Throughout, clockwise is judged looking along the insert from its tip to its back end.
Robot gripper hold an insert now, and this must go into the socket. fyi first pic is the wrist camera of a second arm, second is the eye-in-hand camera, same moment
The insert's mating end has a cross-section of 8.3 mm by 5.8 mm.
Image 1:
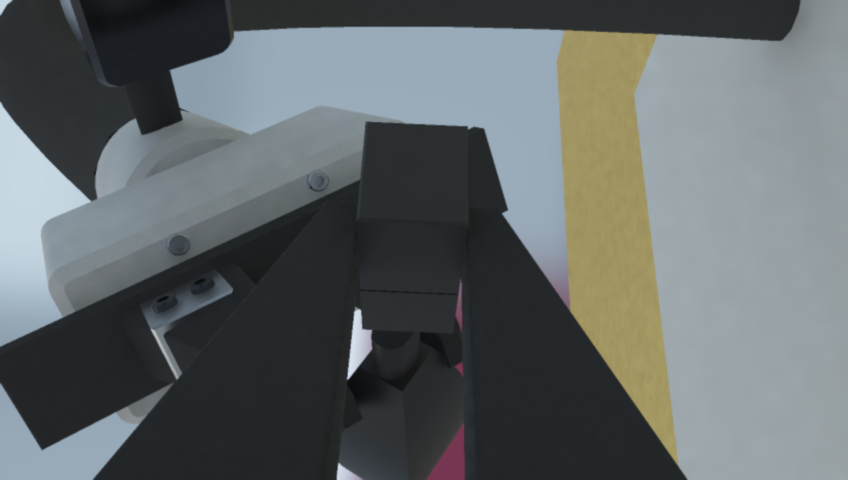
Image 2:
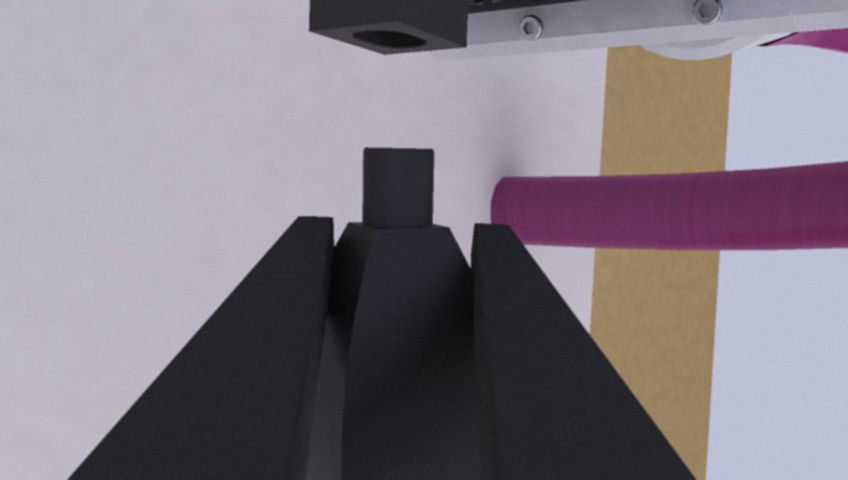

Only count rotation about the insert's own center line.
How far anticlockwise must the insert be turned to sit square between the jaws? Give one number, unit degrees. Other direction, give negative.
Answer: -25
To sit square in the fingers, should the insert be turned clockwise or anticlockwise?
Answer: Clockwise
